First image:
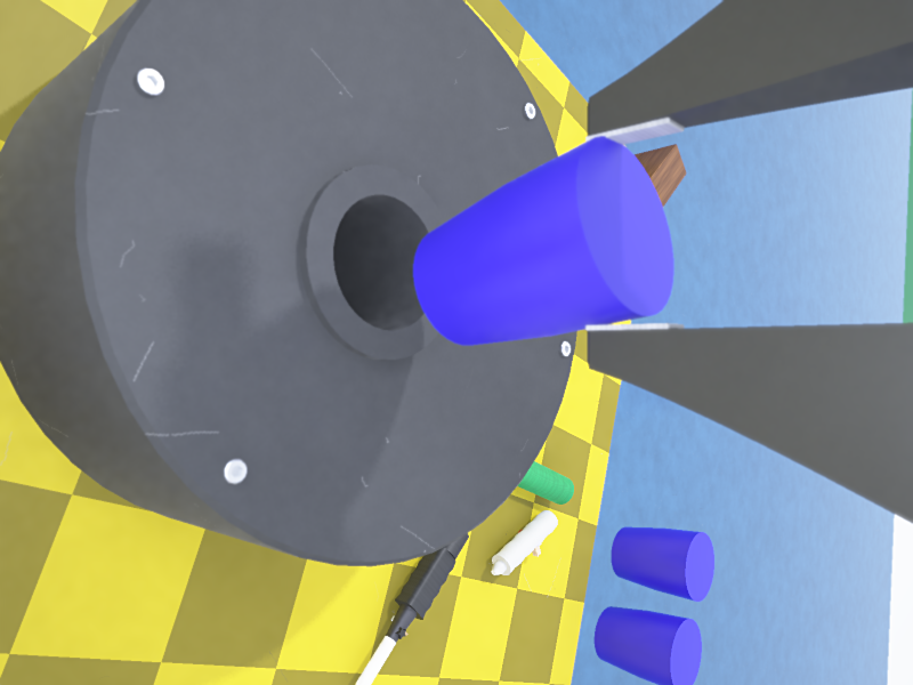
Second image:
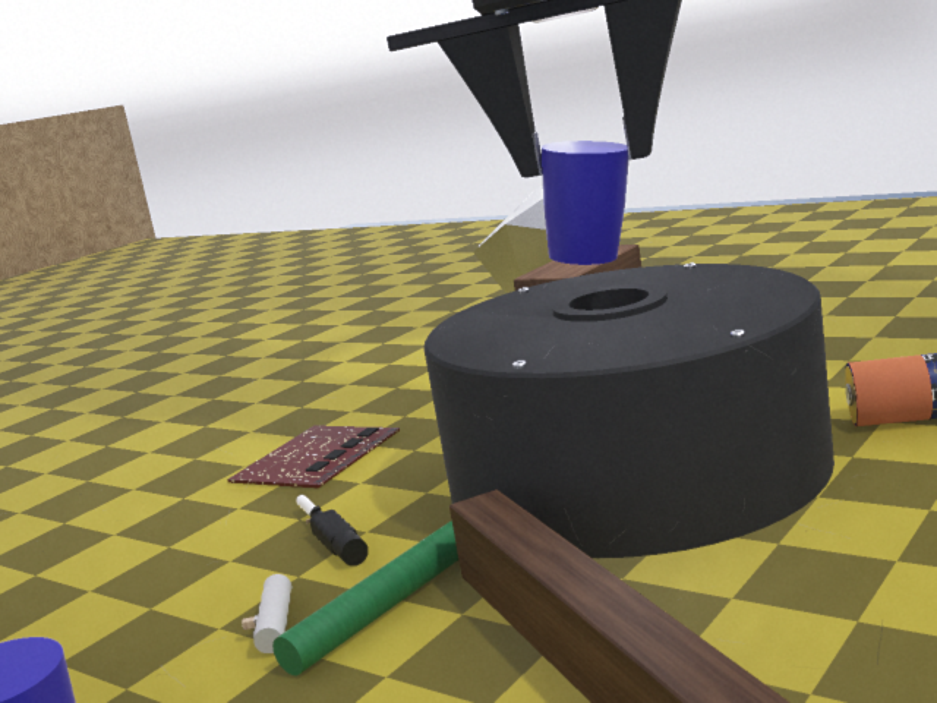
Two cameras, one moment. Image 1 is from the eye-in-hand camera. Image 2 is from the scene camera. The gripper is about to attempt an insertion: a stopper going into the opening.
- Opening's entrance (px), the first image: (389, 262)
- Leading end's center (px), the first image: (458, 286)
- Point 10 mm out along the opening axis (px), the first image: (418, 257)
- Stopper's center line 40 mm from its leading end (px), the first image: (618, 229)
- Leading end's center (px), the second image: (582, 256)
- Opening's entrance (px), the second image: (608, 299)
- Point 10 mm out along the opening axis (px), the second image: (605, 274)
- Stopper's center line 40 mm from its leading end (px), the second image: (585, 152)
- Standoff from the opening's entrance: 18.7 mm
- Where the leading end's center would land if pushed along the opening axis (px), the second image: (589, 303)
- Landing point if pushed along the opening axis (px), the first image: (400, 294)
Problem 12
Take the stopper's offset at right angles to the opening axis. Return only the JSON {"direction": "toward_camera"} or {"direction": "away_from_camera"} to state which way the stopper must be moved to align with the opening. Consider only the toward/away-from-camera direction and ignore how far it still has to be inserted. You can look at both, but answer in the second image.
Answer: {"direction": "away_from_camera"}
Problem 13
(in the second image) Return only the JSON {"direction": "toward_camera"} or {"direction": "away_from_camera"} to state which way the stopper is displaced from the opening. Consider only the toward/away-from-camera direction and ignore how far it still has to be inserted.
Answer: {"direction": "toward_camera"}
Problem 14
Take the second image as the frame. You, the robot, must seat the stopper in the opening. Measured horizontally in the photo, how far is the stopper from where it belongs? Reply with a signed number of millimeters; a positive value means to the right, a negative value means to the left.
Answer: -7.6 mm
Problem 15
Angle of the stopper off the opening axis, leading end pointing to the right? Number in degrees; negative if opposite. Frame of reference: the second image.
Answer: -9
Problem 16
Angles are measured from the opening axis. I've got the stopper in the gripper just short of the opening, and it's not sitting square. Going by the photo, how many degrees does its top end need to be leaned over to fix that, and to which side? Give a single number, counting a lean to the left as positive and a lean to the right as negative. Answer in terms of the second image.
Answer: 9°
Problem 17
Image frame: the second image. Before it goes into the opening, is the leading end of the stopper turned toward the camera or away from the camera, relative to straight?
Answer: away
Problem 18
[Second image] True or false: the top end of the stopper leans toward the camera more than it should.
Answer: True
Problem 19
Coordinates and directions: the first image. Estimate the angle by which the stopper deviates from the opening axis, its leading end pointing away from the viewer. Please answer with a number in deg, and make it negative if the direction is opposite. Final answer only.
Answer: -3
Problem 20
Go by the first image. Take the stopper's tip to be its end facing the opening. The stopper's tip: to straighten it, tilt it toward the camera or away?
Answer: Away, by 3°.
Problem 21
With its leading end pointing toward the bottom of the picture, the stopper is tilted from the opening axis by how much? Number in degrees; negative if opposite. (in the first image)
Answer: 9
